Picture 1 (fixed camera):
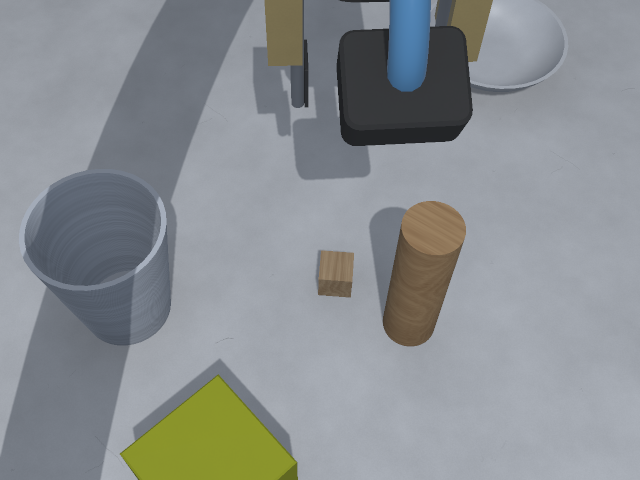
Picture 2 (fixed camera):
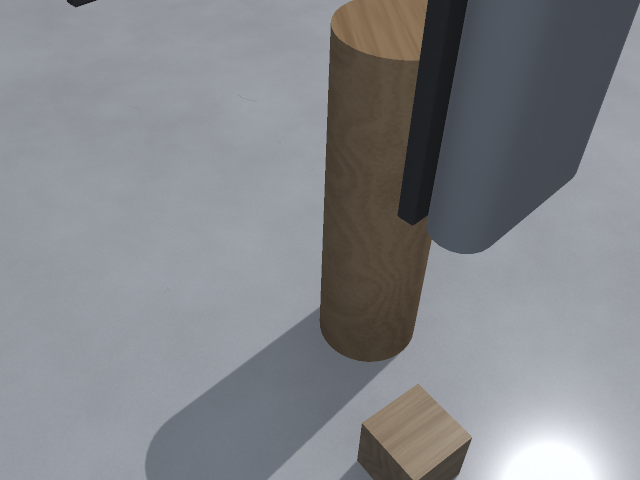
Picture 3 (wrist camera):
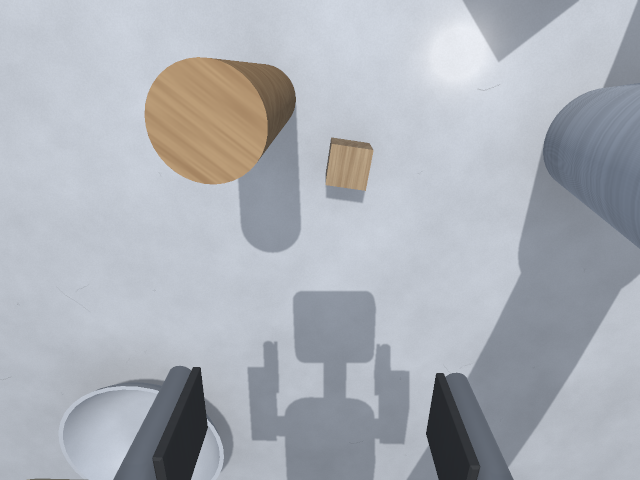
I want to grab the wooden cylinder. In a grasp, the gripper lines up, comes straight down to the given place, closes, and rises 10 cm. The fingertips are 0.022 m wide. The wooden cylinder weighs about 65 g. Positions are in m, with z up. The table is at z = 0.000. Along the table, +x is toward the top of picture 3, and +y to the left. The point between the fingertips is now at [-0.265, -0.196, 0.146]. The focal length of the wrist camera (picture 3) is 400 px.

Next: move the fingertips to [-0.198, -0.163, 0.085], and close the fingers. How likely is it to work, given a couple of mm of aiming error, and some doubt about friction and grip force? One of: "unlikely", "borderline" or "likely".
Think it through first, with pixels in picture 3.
Open fingertips: [136, 123] and [314, 127]
Their height above the table: 0.085 m
Way in: clear.
The fingers overlap it by 0.030 m from their tips.
Width at the pads: 0.034 m
Once gripped, the pads press on it head-on.
Weight: about 65 g
Center of mass: [244, 107], 0.005 m horizontally from the middle of where it's gripped
The pads can hold that.
Answer: likely

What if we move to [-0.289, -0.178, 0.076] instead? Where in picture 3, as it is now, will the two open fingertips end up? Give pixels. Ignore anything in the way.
[212, 324] and [348, 327]

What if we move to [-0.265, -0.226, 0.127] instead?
[313, 355] and [509, 360]
